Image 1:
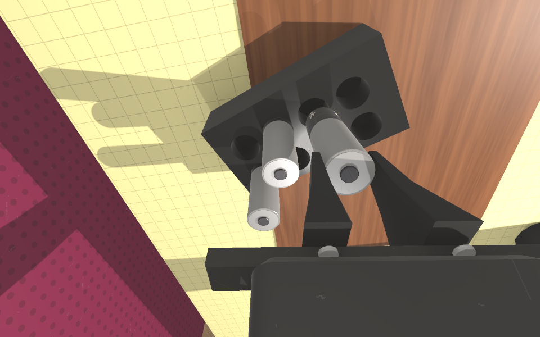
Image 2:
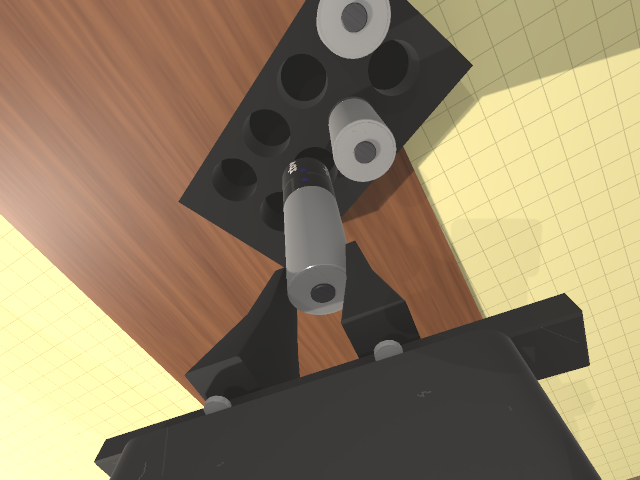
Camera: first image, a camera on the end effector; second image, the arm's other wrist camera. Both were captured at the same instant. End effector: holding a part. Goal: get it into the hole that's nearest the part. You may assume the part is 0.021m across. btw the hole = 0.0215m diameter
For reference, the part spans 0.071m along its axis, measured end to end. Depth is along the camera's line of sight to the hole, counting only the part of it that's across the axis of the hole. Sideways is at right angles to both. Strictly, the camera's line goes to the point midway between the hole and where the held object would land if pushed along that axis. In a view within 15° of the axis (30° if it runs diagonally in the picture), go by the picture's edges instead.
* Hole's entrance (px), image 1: (313, 113)
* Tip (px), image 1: (322, 123)
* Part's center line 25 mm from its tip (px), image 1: (329, 136)
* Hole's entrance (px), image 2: (315, 169)
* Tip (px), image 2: (306, 179)
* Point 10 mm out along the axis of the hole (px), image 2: (315, 176)
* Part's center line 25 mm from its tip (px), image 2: (310, 209)
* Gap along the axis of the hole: 12.7 mm
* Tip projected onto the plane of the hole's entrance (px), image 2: (306, 170)
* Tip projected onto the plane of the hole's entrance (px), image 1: (319, 115)
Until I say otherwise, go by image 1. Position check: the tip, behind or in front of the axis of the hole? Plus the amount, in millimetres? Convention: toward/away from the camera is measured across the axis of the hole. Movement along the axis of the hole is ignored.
Behind, 2.5 mm
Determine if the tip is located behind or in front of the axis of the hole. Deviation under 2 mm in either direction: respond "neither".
Behind
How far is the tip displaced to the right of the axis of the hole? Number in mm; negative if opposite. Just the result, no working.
3.0
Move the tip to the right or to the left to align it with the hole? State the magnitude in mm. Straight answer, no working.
Left, 3.0 mm
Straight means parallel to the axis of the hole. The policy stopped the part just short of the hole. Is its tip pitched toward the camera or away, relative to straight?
Its tip is pitched away from the camera.
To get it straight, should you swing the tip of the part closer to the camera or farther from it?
closer
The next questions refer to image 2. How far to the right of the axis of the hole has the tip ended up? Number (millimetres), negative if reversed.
-3.9
